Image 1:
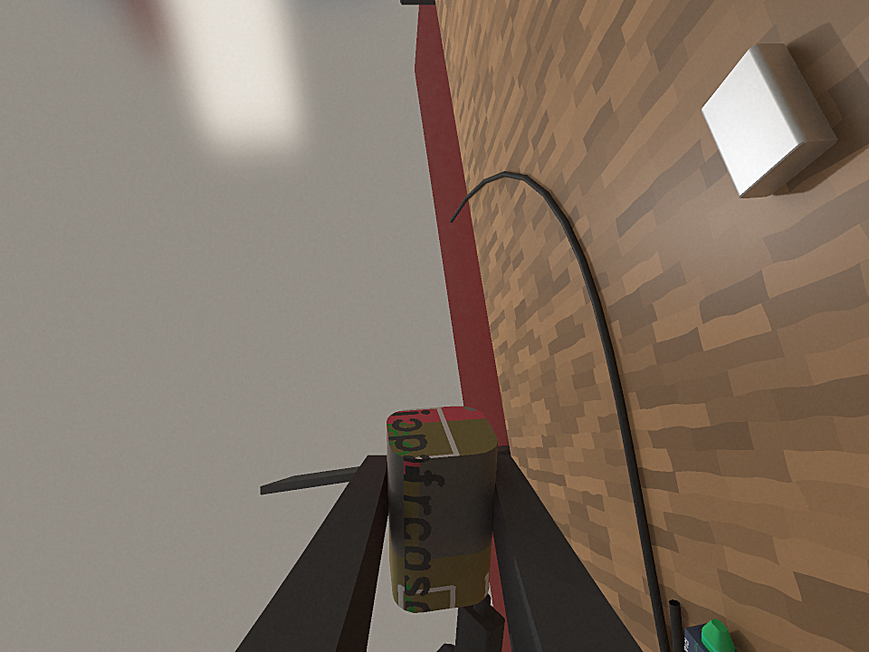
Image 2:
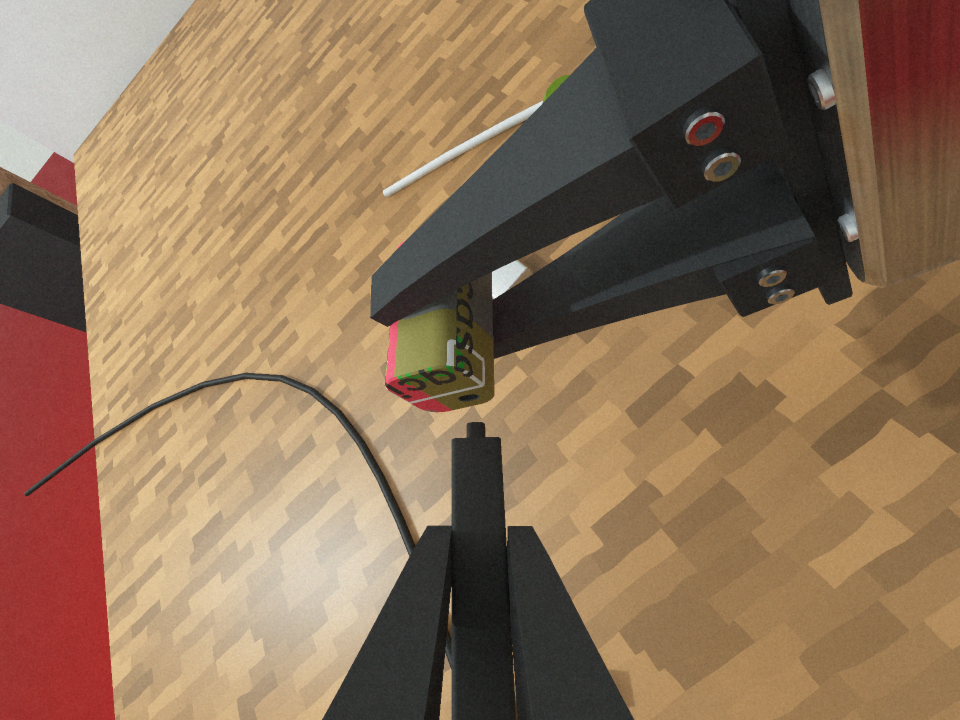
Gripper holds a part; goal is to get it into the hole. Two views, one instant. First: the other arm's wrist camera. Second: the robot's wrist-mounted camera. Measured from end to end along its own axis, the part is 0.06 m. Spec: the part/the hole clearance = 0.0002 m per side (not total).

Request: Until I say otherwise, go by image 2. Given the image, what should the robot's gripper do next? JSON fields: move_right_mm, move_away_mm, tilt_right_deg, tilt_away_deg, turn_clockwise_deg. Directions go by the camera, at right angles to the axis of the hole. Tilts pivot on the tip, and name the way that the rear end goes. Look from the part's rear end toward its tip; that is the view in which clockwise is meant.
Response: {"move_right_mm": -1.6, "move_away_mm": -4.4, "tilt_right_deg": -1, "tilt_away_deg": 4, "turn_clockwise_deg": -29}
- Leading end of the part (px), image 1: (482, 594)
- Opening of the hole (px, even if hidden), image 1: (465, 582)
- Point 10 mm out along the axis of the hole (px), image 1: (464, 614)
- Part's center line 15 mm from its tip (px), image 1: (478, 643)
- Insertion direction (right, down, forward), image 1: [0.01, -0.96, -0.30]
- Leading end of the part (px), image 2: (475, 424)
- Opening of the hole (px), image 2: (468, 398)
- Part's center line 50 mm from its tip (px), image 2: (482, 661)
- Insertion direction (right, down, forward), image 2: [-0.01, -0.89, 0.45]
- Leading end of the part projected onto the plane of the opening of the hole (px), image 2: (475, 404)
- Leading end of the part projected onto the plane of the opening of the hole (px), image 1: (483, 577)
